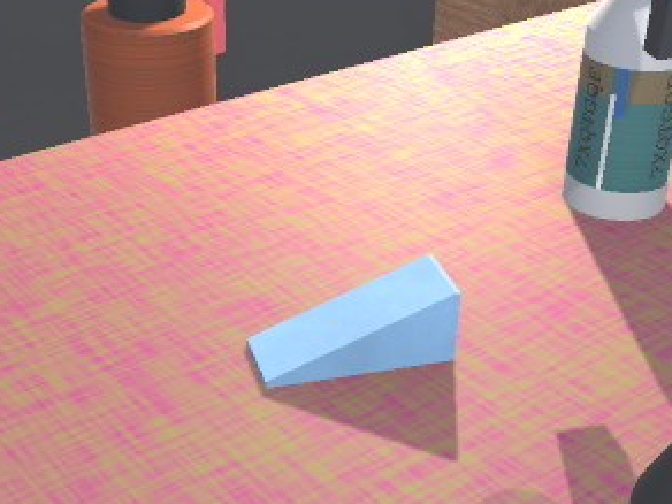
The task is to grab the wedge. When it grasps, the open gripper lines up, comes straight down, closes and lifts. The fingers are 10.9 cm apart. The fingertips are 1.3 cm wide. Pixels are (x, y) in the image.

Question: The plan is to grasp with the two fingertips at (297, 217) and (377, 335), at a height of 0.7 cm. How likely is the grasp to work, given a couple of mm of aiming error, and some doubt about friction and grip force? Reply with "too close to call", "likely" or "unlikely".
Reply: unlikely
